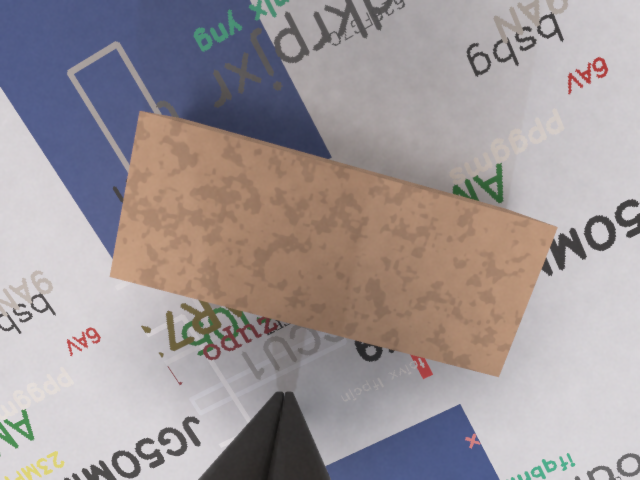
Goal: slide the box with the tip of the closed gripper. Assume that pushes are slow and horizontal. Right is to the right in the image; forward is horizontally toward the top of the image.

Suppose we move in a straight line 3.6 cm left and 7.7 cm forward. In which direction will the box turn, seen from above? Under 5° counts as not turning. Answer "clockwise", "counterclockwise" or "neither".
clockwise

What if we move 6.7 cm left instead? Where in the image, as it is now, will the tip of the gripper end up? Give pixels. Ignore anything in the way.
(60, 410)
